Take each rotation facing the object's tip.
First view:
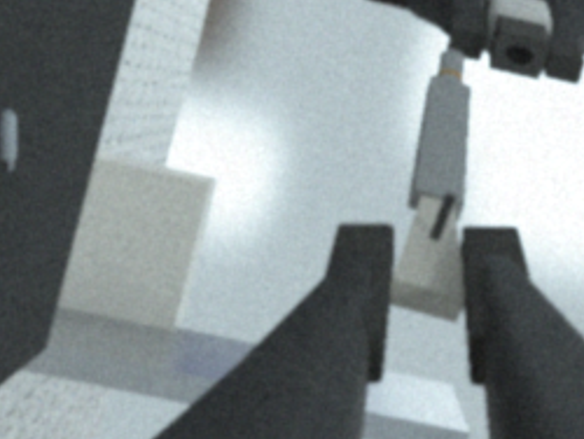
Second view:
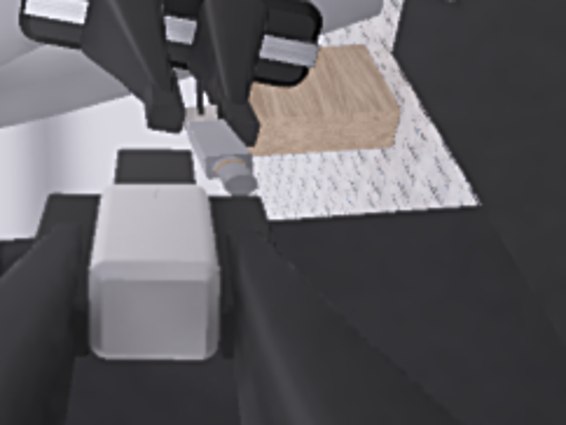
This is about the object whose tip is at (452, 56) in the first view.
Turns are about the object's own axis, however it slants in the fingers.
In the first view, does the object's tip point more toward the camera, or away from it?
away

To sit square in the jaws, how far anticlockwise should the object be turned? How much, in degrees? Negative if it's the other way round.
-15.4
